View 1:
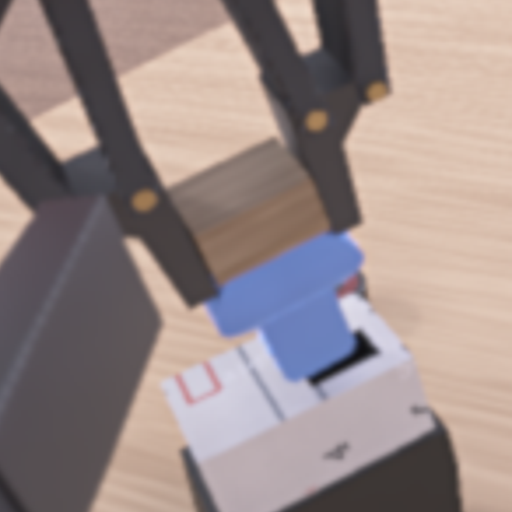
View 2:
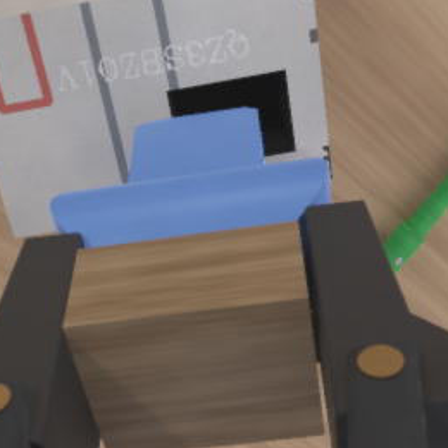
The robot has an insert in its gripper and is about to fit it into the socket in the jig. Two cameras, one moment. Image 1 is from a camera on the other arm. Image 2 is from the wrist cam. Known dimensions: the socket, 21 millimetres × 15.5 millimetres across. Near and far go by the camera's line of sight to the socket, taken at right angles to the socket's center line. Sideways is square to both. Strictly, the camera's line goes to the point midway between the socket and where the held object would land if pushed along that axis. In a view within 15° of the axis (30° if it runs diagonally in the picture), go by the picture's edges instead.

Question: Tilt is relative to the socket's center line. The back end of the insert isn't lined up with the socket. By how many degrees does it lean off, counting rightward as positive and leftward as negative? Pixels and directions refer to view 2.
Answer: -5°

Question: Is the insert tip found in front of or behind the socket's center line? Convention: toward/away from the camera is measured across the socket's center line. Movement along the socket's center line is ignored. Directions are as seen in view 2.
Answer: Behind

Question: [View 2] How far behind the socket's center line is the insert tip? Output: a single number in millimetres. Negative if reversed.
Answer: 1.2

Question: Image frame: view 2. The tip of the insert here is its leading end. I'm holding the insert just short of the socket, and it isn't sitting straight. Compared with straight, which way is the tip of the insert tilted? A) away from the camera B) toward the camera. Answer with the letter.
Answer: B

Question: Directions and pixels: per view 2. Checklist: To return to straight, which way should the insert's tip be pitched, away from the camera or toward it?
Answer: The tip should be pitched 7° away from the camera.

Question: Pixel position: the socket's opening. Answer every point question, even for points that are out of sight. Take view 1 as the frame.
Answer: [337, 356]

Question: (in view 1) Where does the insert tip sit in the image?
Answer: [314, 355]

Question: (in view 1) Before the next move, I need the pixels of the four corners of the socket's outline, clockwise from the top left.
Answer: [292, 359], [360, 327], [382, 353], [311, 388]

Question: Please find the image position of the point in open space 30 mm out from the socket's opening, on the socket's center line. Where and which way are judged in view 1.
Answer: [306, 266]

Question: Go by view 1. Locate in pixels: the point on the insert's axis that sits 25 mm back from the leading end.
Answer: [284, 288]

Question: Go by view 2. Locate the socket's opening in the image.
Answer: [232, 121]

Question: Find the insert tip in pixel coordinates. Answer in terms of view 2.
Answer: [203, 144]

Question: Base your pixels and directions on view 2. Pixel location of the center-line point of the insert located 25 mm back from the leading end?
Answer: [202, 225]

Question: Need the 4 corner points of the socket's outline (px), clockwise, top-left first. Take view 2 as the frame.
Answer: [166, 91], [285, 69], [296, 151], [182, 171]

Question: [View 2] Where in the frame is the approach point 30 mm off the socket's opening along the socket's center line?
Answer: [249, 193]

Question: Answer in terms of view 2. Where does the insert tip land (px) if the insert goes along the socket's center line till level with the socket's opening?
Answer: [202, 134]

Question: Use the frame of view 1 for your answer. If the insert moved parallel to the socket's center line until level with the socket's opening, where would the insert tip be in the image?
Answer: [319, 368]

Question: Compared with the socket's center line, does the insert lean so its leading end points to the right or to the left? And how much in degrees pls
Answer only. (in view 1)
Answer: Right, 3°
